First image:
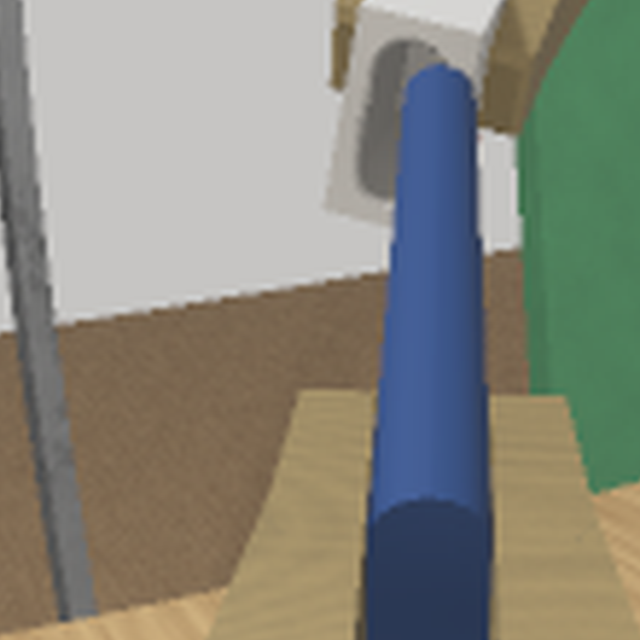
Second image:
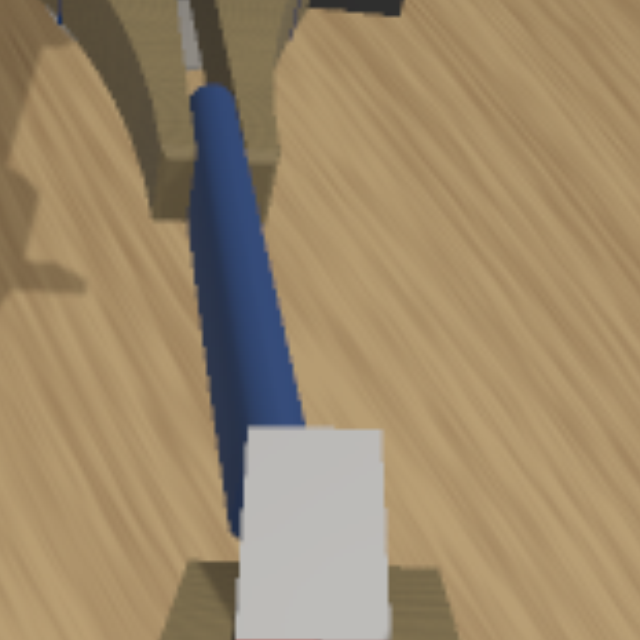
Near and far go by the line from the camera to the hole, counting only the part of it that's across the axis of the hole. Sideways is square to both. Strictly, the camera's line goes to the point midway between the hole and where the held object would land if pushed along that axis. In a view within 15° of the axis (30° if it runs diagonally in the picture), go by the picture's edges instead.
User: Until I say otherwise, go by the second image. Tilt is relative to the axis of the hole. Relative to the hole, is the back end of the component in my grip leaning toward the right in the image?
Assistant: No
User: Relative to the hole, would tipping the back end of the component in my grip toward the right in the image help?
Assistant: Yes
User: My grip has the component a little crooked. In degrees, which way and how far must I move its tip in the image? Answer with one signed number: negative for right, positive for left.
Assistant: 10°
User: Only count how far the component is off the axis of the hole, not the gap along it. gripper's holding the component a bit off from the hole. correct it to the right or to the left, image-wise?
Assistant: to the right
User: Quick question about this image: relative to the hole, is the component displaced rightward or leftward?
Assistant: It's displaced leftward.
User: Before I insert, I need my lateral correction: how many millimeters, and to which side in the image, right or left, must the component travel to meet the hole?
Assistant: 5 mm, right
